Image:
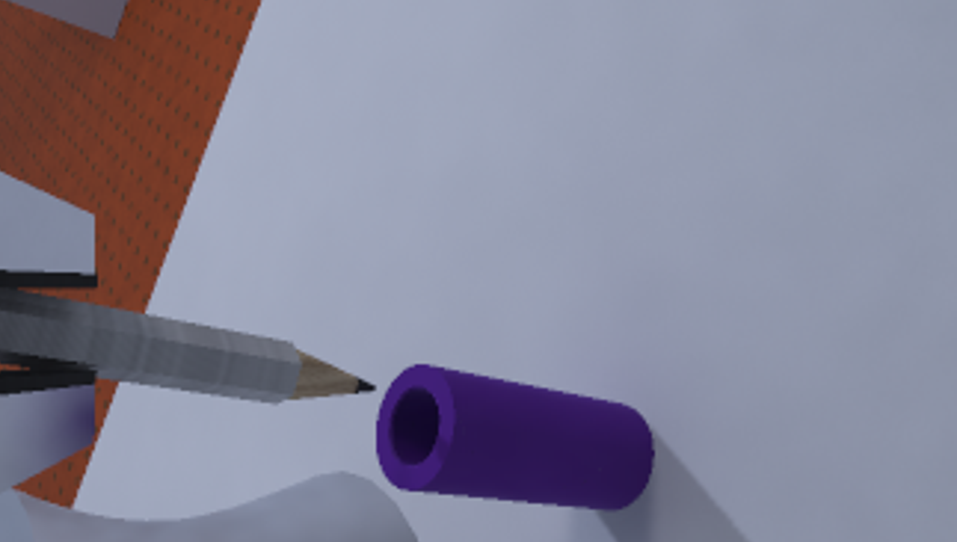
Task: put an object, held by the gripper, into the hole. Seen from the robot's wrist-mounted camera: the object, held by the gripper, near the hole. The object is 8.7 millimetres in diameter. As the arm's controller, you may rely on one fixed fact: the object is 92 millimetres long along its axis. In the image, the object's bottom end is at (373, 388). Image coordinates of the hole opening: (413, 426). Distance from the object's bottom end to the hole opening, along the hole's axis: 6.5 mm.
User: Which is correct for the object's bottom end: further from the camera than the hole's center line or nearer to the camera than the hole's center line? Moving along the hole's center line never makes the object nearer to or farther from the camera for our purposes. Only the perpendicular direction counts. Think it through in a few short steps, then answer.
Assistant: Leading end at (373, 388), hole at (413, 426)
Gap along the axis ≈ 6.5 mm
Pushed straight in, it lands at (409, 394)
Its miss has a component of 9.0 px further from the camera
Scale that way ≈ 4.11 px/mm
Offset = 9.0 / 4.11 = 2.2 mm
Final answer: Further

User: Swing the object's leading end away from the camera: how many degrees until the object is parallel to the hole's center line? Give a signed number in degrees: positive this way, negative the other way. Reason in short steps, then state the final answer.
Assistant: If it were straight, the object would be seen about 55° from end-on
It's seen about 56° from end-on
Its tail end leans 56 - 55 = 1° further from the camera, so its leading end points nearer to the camera
Final answer: +1

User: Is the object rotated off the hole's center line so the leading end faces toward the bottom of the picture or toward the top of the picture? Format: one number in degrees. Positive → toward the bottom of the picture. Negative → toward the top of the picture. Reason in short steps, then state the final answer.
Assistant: Leading end at (373, 388)
30 mm back along its center line: (178, 355)
If it were straight, that would be at (181, 355)
The difference has a component of 0.7 px toward the bottom of the picture
At about 7.97 px/mm, that's 0.7 / 7.97 = 0.1 mm
Its tail end leans asin(0.1 / 30) = 0° that way
Final answer: 0

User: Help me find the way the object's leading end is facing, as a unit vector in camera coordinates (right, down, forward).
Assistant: [0.76, 0.20, 0.62]

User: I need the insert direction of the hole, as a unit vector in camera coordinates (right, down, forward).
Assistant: [0.74, 0.20, 0.64]
